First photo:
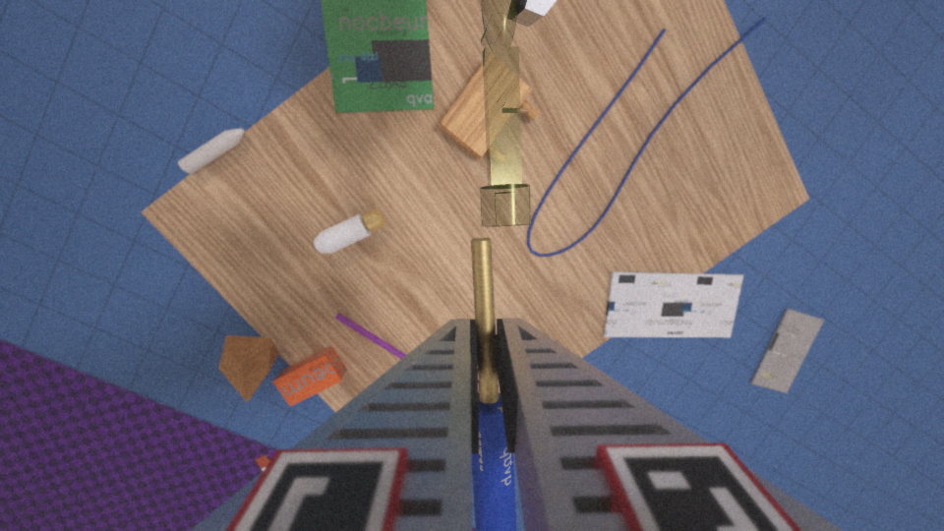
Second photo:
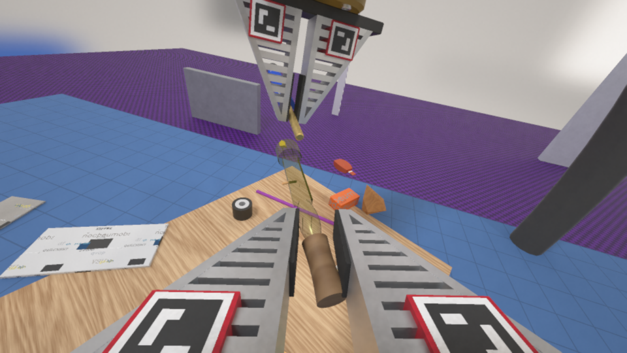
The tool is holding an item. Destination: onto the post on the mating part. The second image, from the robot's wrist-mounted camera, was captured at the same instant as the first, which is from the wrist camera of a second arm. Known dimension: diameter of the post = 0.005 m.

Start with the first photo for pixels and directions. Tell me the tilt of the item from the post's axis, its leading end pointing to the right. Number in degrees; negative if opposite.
-0.7
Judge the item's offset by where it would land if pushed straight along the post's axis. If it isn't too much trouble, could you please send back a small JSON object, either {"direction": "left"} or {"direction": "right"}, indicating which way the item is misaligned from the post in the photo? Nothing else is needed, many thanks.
{"direction": "right"}
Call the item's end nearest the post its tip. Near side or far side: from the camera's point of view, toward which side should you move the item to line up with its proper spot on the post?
Near side
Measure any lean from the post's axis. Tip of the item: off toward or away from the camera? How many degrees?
Away, 1.5°
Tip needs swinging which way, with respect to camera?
Toward the camera.
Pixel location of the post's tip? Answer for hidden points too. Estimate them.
(480, 238)
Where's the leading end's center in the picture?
(505, 225)
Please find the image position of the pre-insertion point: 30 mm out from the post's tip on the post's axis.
(474, 109)
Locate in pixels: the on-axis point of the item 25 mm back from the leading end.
(502, 125)
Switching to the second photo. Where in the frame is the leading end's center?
(286, 148)
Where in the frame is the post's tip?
(299, 137)
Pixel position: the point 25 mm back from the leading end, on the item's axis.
(295, 176)
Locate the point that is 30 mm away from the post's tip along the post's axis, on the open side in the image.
(313, 170)
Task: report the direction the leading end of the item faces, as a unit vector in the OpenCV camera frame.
[-0.25, -0.64, 0.73]
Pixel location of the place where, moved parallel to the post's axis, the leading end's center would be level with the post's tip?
(286, 145)
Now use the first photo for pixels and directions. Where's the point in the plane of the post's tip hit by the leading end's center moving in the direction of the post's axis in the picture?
(506, 235)
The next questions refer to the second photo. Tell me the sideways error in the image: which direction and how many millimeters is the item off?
Left, 9 mm
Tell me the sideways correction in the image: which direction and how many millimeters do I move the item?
Right, 9 mm
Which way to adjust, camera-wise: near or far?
Near.
